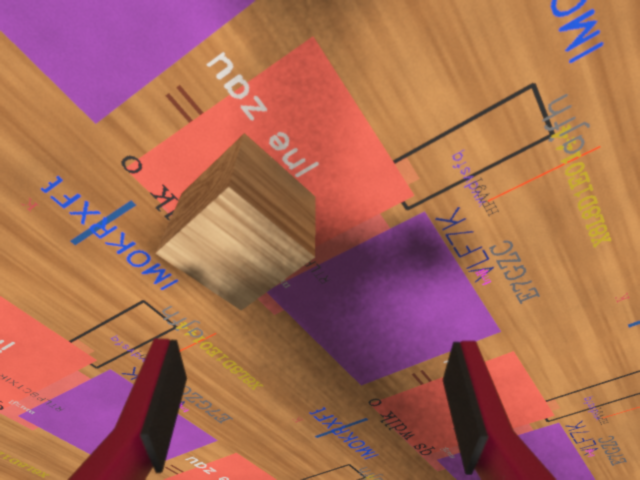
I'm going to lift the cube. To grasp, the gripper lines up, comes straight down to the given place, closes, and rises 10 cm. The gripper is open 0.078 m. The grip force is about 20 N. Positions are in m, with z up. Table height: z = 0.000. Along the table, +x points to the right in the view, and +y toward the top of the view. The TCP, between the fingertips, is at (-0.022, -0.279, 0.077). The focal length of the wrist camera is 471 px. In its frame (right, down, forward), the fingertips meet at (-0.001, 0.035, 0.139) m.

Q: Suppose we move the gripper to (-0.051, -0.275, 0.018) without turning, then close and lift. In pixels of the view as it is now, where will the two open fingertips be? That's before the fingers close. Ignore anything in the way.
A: (142, 229) and (342, 231)

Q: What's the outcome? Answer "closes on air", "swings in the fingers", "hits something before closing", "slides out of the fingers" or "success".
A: success
